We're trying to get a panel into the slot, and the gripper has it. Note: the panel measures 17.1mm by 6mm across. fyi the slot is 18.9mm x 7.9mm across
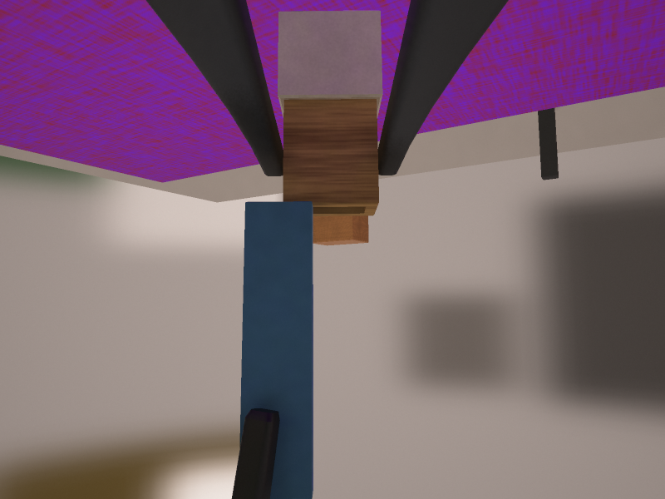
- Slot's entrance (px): [331, 210]
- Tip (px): [279, 204]
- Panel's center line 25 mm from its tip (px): [278, 300]
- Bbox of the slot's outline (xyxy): [296, 206, 366, 214]
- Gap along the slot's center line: 0.2 mm
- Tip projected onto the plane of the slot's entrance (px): [279, 203]
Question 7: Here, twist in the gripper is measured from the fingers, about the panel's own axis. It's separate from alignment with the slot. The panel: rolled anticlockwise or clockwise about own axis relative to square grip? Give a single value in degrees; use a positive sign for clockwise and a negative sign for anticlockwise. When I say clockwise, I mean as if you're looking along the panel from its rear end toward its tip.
20
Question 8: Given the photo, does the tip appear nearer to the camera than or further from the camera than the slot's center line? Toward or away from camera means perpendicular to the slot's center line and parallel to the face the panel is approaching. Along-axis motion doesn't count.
Nearer
